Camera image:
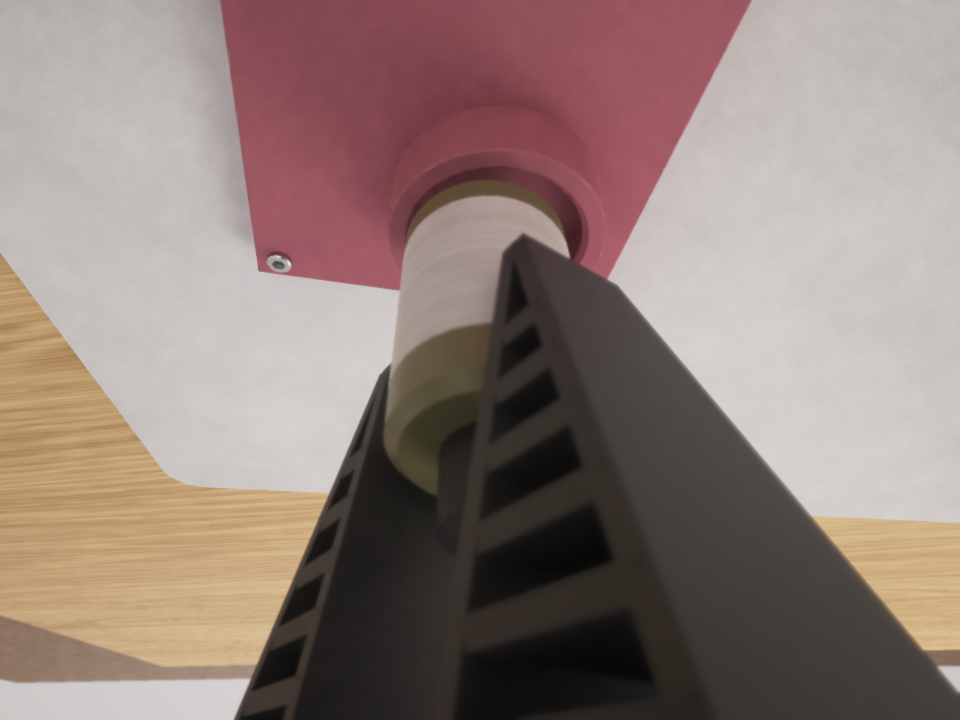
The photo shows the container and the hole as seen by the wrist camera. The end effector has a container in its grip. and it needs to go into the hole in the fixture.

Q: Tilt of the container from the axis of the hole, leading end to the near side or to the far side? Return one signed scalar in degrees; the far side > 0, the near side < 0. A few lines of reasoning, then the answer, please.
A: Leading end at [485, 246]
20 mm back along its center line: [488, 315]
If it were straight, that would be at [484, 328]
The difference has a component of 11.8 px to the near side
At about 3.73 px/mm, that's 11.8 / 3.73 = 3.2 mm
Its back end leans asin(3.2 / 20) = 9° that way, so its leading end points to the far side
Answer: 9
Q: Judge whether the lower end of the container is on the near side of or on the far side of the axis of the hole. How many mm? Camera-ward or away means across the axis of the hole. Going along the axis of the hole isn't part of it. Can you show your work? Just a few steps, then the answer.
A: Leading end at [485, 246], hole at [496, 242]
Gap along the axis ≈ 2.9 mm
Pushed straight in, it lands at [485, 236]
Its miss has a component of 6.6 px to the near side
Scale that way ≈ 3.81 px/mm
Offset = 6.6 / 3.81 = 1.7 mm
Answer: near side, 1.7 mm
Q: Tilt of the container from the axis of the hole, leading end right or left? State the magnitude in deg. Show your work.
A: Leading end at [485, 246]
20 mm back along its center line: [488, 315]
If it were straight, that would be at [484, 328]
The difference has a component of 4.1 px right
At about 5.87 px/mm, that's 4.1 / 5.87 = 0.7 mm
Its back end leans asin(0.7 / 20) = 2° that way, so its leading end points left
Answer: left, 2°
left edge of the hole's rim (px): [411, 242]
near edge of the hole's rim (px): [497, 171]
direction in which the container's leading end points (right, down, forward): [-0.02, -0.71, 0.71]
